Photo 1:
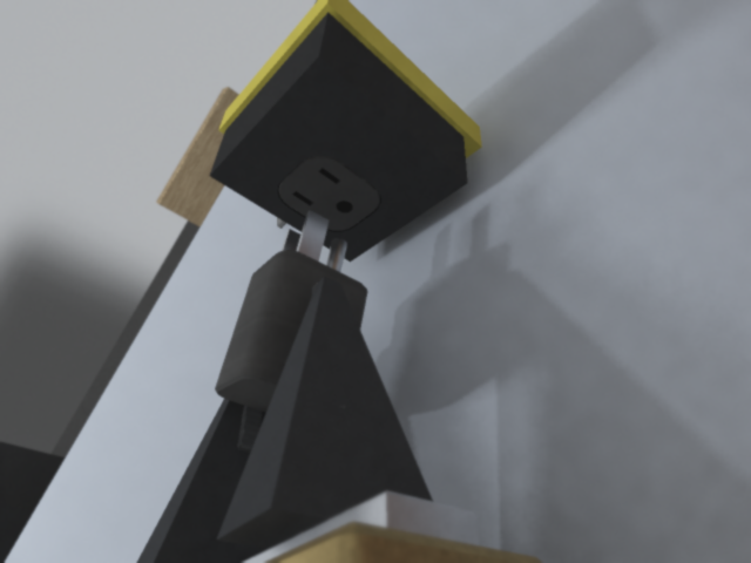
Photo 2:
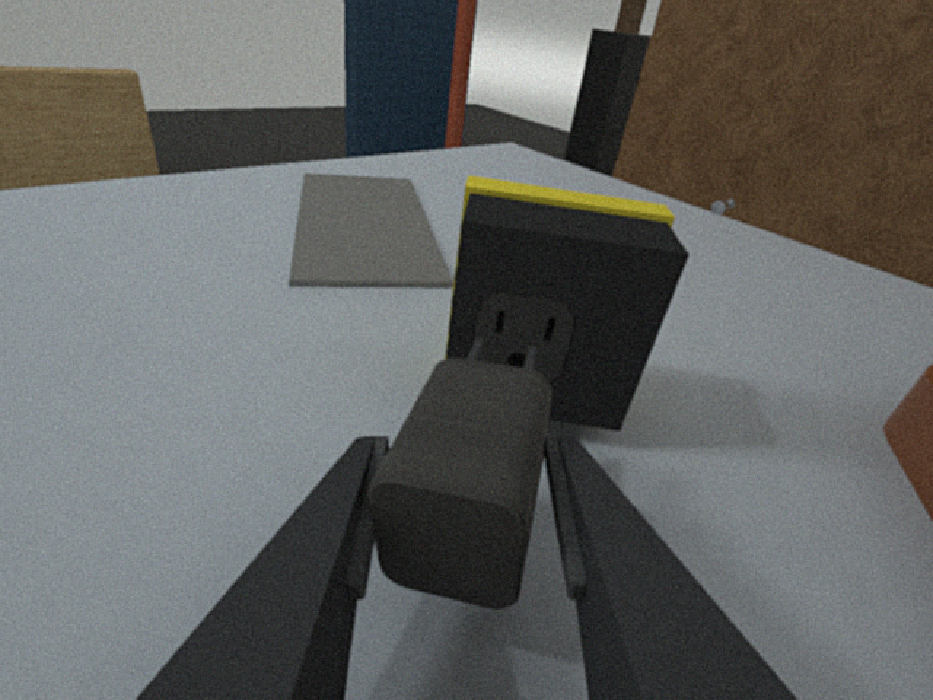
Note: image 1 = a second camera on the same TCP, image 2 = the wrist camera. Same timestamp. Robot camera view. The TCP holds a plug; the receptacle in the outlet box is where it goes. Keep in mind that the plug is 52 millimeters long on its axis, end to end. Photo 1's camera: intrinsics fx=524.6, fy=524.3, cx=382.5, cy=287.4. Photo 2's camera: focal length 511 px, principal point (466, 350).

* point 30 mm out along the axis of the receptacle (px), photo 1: (318, 275)
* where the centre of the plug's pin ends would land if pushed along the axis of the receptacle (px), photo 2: (506, 346)
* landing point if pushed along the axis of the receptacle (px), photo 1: (326, 206)
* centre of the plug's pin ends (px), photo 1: (323, 232)
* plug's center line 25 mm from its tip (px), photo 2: (481, 438)
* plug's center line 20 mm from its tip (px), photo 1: (307, 291)
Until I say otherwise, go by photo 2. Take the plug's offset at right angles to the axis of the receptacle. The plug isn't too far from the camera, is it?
Yes, it is.
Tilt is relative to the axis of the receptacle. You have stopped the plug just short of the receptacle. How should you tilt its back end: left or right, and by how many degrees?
Right, 9°
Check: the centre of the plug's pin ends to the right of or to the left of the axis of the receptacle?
left
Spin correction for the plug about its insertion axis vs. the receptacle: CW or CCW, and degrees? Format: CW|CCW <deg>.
CW 7
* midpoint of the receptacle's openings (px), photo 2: (521, 342)
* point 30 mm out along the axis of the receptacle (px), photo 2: (520, 419)
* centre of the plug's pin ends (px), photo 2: (504, 371)
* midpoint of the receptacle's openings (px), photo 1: (329, 196)
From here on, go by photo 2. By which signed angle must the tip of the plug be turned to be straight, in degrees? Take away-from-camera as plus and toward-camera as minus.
-2°
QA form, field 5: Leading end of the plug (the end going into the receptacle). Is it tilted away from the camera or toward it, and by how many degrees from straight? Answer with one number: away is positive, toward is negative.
2°
